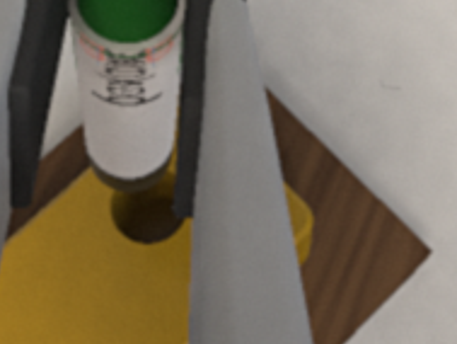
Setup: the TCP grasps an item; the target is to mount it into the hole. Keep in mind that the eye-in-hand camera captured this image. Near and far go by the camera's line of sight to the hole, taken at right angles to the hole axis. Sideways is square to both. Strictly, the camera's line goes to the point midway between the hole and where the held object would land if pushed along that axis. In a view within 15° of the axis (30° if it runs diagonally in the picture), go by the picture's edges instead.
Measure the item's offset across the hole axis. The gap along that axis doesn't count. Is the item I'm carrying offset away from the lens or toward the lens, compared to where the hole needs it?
It's offset away from the lens.

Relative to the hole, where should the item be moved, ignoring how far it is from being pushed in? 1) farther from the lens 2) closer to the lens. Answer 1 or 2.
2

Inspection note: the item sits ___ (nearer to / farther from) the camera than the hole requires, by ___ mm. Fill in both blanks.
Farther from, 1.1 mm

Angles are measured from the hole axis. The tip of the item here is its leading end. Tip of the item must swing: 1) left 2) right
2
